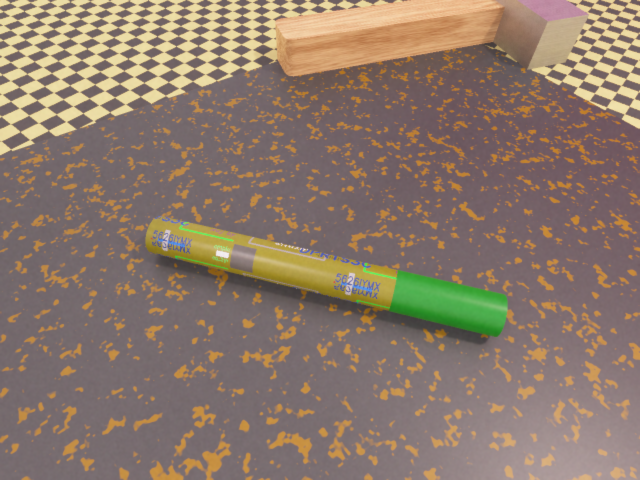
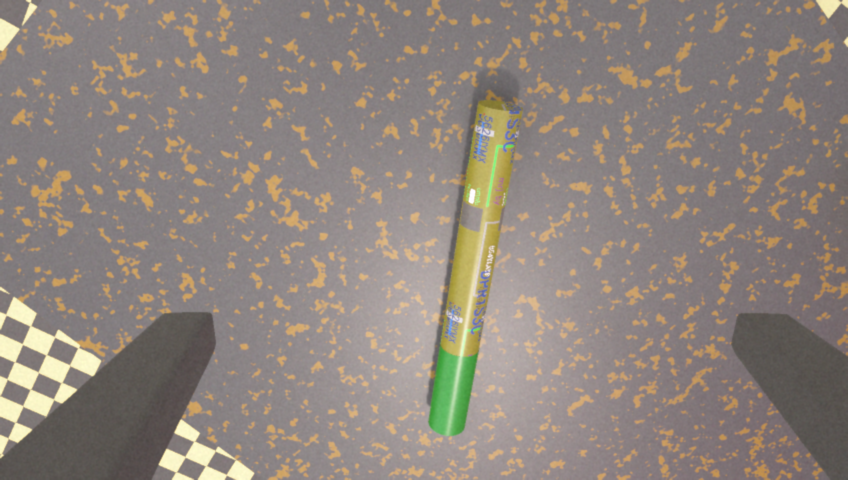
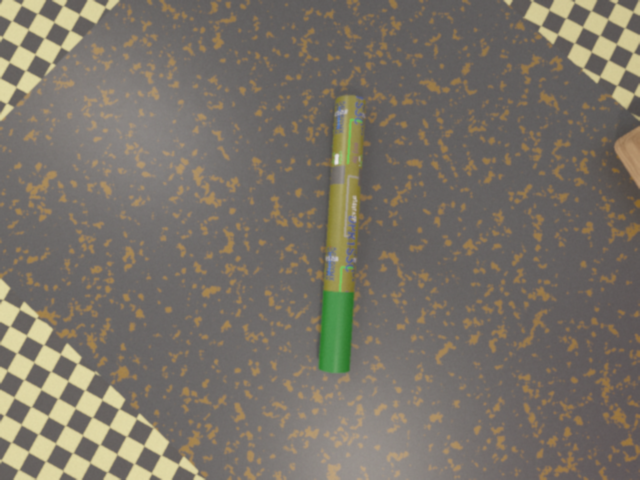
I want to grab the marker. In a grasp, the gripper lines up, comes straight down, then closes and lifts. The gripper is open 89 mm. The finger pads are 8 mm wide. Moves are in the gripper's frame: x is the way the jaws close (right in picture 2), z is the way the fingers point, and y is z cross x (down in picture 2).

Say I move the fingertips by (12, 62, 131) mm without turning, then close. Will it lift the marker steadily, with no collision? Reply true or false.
false
